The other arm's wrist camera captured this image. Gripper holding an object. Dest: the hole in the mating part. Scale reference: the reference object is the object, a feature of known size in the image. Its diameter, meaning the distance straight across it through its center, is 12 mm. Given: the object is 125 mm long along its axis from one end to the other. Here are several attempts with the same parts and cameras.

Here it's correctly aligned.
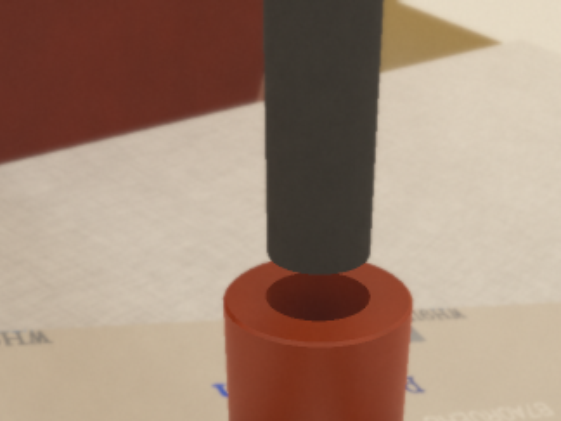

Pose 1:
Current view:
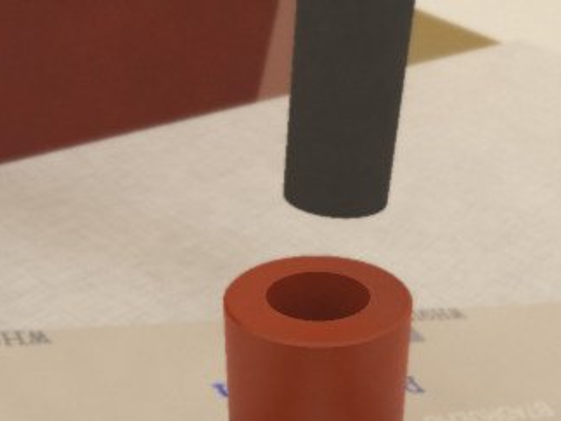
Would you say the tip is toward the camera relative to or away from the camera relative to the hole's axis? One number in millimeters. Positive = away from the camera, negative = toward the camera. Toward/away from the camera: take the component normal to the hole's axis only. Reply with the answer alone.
2.2

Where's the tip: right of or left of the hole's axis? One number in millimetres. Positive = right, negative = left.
1.7

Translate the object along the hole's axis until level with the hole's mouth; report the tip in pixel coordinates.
[332, 286]

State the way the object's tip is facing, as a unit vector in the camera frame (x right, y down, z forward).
[-0.07, 0.81, 0.58]

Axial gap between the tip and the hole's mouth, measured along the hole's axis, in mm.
11.4 mm

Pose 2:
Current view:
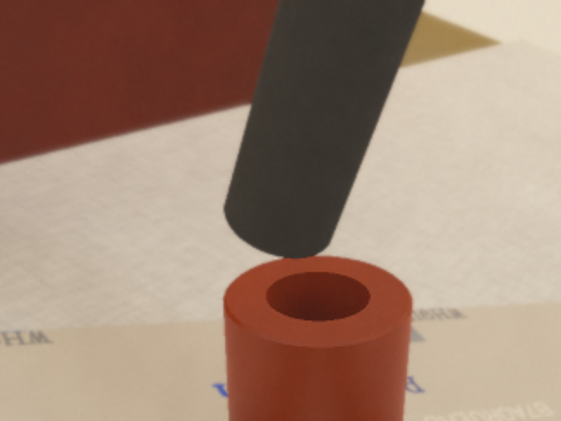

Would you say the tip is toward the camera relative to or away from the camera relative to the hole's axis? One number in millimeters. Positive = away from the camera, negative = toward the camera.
-6.6

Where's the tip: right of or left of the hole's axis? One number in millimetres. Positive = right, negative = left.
-4.4

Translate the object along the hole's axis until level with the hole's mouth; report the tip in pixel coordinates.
[279, 322]

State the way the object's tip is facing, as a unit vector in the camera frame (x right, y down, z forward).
[-0.26, 0.61, 0.74]

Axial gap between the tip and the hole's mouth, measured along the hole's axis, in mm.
12.4 mm

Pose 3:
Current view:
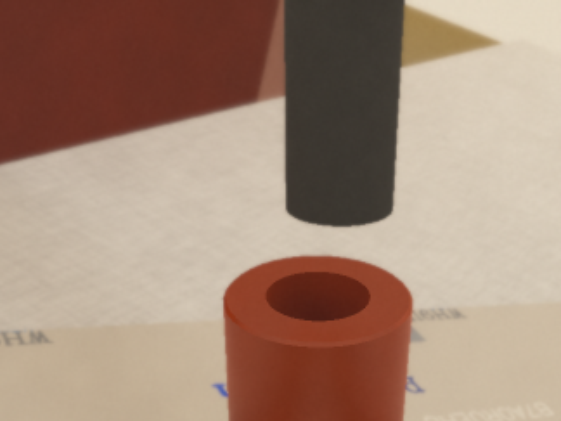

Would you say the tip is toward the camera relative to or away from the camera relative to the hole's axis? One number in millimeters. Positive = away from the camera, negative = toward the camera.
-0.8

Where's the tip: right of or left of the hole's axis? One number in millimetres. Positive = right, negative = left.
2.2

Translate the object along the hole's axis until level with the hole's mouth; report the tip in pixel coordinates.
[336, 298]

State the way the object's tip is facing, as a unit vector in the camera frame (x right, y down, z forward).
[0.00, 0.85, 0.53]

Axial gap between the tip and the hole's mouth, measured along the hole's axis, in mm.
11.4 mm

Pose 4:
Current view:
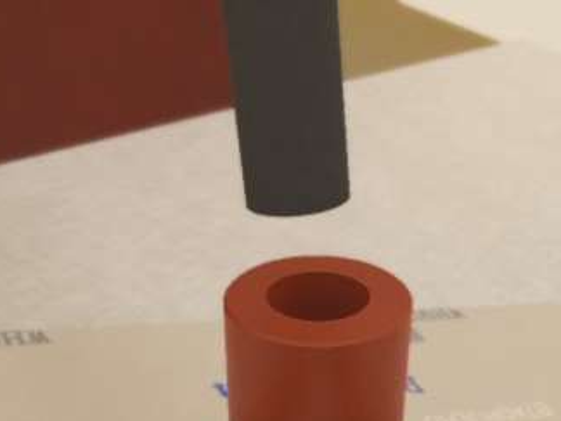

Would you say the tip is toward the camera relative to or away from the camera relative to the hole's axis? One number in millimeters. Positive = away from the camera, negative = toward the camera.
2.3

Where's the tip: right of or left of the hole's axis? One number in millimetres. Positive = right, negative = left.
-2.4

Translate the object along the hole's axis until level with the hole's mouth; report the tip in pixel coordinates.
[297, 286]

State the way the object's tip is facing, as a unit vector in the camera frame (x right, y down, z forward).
[0.10, 0.86, 0.50]

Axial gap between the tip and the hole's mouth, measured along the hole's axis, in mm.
11.0 mm

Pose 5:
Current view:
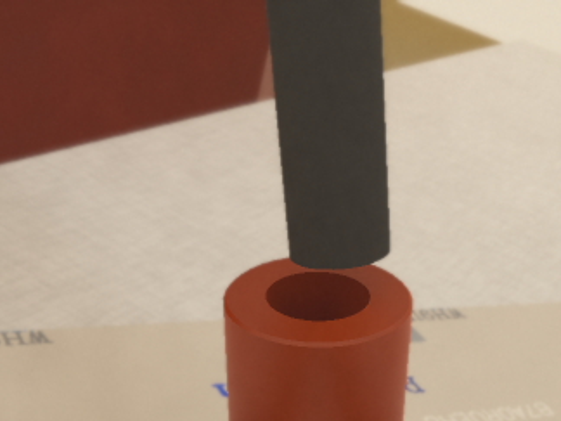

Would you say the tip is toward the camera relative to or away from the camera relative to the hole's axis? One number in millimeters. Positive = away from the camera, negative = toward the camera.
2.3

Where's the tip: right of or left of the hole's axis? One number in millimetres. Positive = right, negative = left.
2.5

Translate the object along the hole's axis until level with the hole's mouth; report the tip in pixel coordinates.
[338, 286]

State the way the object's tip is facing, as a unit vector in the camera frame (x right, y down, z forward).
[0.09, 0.88, 0.47]

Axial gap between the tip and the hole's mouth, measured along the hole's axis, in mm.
4.6 mm

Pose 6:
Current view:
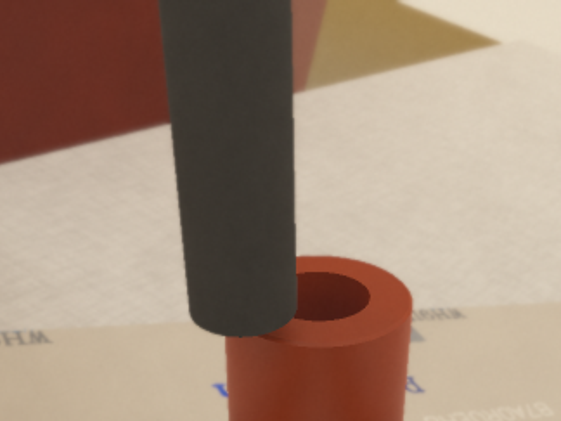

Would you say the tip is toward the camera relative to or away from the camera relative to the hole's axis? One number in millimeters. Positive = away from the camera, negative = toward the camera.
-7.3

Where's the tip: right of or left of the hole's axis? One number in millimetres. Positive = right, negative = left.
-8.6

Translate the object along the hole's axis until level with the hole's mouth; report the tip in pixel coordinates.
[243, 326]

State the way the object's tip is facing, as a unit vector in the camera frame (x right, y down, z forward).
[0.02, 0.78, 0.62]

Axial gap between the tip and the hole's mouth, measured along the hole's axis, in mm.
2.4 mm

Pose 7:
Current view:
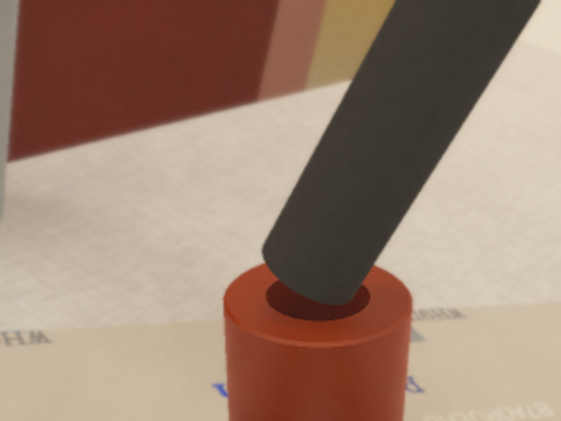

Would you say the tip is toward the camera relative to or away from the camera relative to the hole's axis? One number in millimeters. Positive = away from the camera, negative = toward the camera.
-1.7

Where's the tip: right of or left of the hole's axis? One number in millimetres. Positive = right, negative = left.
-1.1

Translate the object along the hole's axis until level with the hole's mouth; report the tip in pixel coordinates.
[308, 302]

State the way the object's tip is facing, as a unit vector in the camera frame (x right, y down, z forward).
[-0.45, 0.68, 0.58]

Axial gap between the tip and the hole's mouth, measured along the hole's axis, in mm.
4.1 mm
